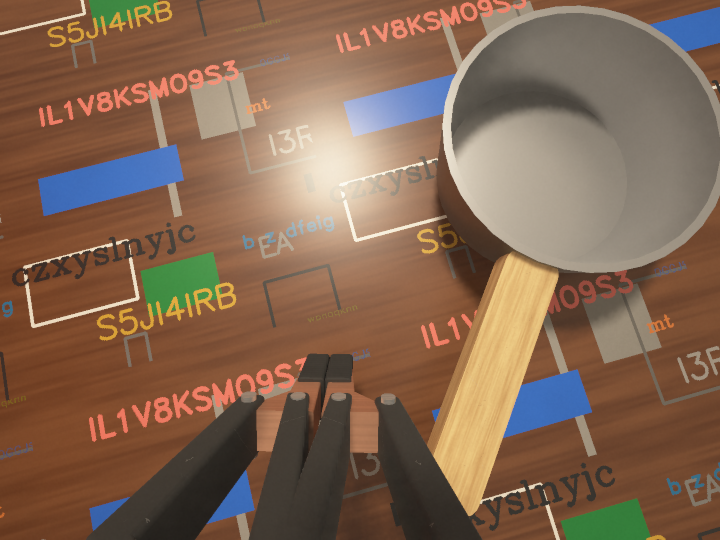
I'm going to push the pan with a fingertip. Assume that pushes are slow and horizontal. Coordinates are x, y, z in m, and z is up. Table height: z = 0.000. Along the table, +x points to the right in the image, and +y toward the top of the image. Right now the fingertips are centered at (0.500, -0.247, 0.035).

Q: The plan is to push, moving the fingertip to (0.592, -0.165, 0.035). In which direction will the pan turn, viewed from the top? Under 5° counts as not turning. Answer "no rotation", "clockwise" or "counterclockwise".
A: no rotation

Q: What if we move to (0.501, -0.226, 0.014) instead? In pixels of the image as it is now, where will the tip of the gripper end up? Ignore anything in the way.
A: (336, 322)

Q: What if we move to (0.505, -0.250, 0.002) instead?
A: (344, 370)

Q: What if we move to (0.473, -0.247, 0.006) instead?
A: (279, 365)

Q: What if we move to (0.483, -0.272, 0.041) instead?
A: (285, 439)

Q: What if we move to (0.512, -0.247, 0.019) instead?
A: (359, 367)

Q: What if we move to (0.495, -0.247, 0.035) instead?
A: (319, 372)

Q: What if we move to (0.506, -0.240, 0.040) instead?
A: (344, 356)

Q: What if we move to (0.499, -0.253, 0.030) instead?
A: (329, 386)
